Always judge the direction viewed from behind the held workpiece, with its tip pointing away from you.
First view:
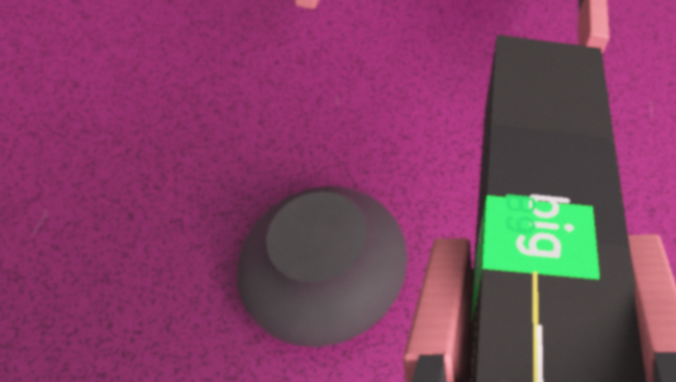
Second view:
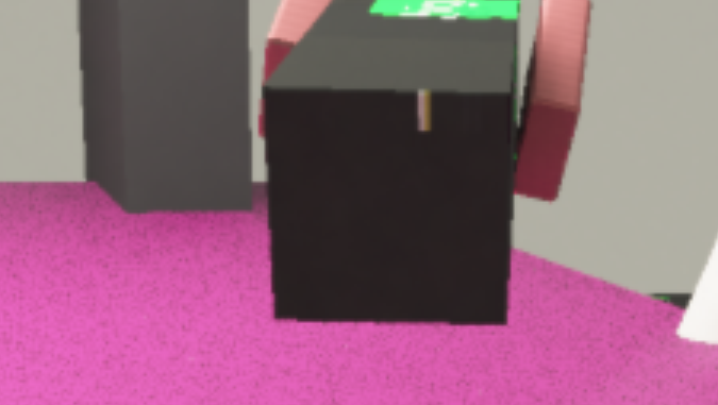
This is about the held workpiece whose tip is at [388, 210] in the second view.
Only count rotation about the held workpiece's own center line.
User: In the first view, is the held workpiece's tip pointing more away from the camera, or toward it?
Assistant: Away

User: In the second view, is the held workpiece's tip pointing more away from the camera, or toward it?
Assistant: Toward

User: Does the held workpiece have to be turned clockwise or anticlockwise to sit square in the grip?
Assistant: Anticlockwise
